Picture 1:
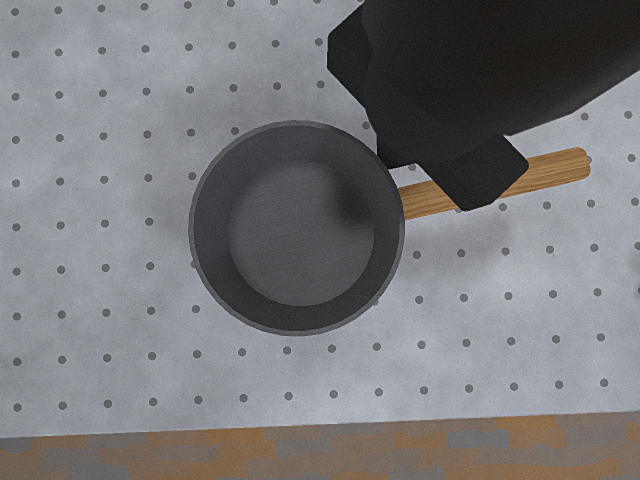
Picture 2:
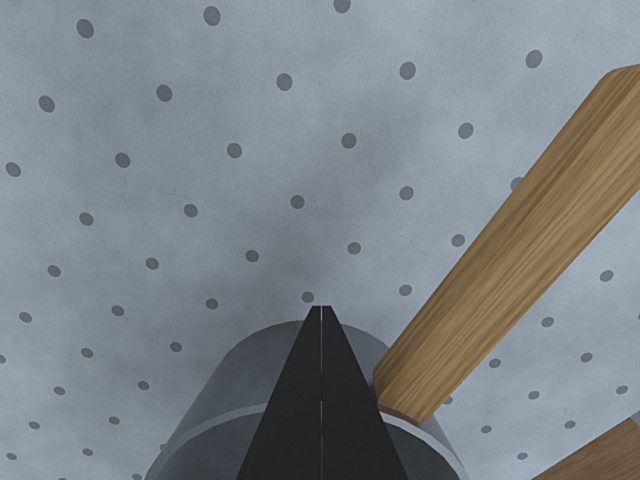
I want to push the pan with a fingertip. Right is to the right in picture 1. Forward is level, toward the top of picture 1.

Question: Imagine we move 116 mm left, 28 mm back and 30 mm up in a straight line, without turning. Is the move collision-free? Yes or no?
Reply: No
